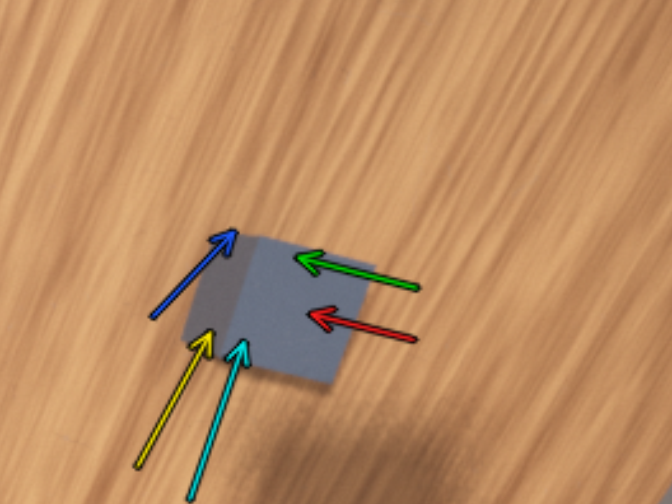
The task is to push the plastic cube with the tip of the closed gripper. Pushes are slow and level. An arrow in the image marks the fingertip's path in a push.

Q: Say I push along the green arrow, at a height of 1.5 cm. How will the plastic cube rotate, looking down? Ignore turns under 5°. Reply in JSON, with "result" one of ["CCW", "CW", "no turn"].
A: {"result": "CCW"}
